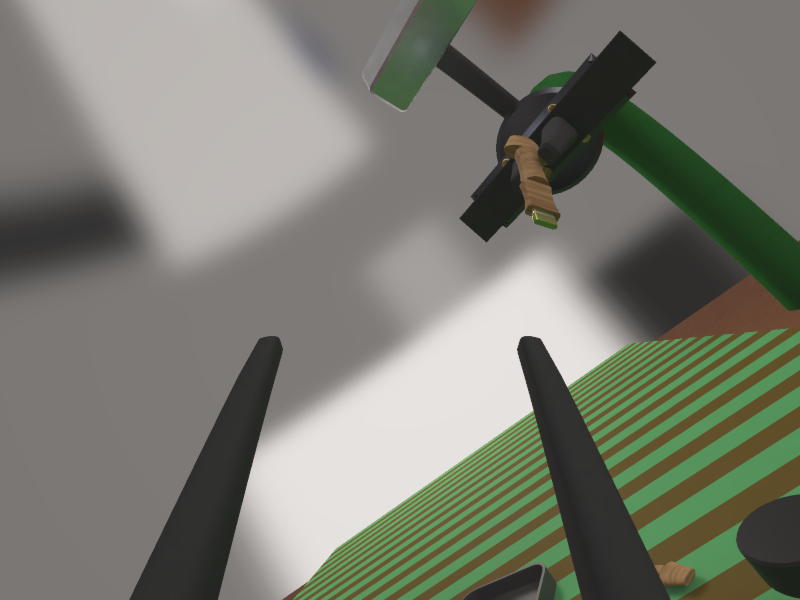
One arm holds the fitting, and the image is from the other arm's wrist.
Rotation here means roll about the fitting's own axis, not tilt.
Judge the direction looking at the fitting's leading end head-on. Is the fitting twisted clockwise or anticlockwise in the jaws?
anticlockwise

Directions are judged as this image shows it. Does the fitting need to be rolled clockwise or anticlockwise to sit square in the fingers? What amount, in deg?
19 degrees clockwise
